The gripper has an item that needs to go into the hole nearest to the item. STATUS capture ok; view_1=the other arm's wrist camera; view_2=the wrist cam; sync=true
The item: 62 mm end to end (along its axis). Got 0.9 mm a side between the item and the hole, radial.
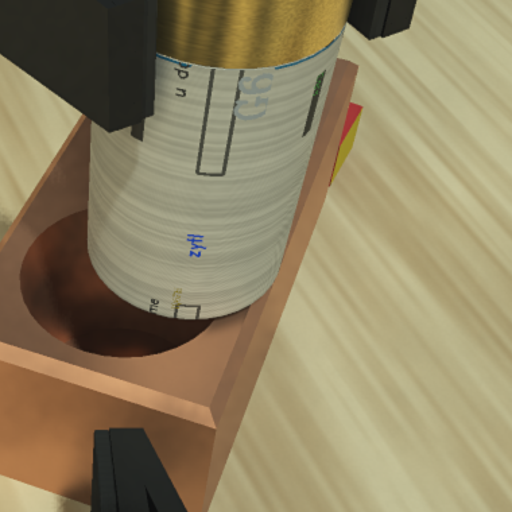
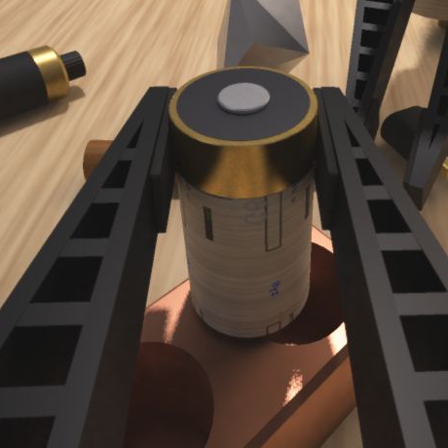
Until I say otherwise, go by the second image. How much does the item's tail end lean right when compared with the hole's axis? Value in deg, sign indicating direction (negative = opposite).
-1
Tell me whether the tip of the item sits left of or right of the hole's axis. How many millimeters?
left, 12 mm
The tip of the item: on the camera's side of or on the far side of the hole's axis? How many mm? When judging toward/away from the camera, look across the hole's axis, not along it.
camera's side, 1 mm
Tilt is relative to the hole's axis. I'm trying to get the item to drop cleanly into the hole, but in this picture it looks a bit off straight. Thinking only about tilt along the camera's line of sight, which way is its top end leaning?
Away from the camera
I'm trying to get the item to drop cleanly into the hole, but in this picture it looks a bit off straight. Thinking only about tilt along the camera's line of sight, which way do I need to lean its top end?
Toward the camera
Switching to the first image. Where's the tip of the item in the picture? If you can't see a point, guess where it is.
(184, 245)
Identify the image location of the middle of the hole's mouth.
(123, 276)
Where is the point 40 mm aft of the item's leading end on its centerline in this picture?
(215, 38)
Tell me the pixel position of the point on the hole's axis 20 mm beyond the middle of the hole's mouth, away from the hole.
(126, 184)
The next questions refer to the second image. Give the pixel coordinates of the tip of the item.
(250, 284)
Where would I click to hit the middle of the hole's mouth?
(291, 286)
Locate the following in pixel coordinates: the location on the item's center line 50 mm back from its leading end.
(245, 140)
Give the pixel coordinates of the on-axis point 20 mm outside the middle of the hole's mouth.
(294, 237)
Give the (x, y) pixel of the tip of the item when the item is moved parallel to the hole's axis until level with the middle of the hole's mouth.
(250, 288)
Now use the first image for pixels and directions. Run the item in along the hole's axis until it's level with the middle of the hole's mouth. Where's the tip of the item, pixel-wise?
(183, 252)
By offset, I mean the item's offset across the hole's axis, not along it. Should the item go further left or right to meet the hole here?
left
